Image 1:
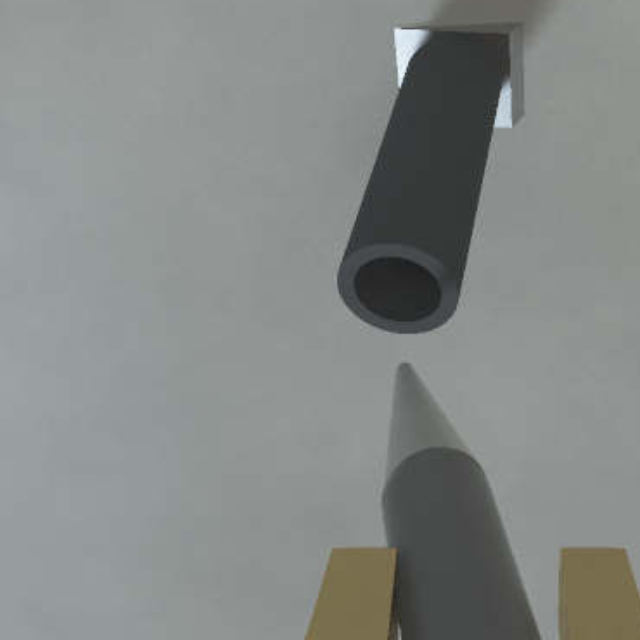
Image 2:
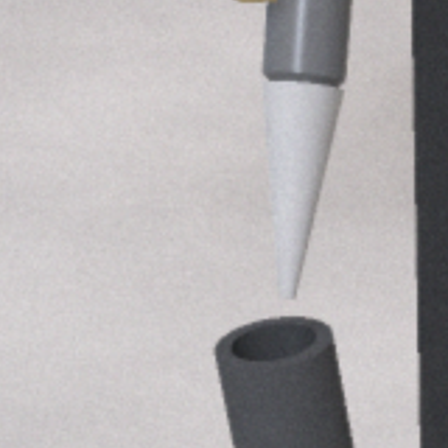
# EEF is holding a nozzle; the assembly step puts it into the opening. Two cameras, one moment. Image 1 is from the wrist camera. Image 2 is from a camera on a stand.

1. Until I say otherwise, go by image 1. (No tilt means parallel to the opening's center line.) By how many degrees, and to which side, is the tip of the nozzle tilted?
12° to the left

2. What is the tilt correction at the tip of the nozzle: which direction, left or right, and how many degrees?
Right, 12°

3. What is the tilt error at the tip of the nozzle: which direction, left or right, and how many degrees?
Left, 12°

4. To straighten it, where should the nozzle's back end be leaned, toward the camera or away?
It should be leaned away from the camera.

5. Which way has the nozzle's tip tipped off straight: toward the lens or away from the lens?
Away from the lens, by 27°.

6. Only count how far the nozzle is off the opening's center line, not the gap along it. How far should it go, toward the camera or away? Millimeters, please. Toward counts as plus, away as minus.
+3.9 mm

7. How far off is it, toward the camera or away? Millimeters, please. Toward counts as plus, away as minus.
-3.9 mm

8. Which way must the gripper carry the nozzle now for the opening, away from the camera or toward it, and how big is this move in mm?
Toward the camera, 3.9 mm.

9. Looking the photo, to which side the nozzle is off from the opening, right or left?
Right

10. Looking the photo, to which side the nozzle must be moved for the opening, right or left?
Left
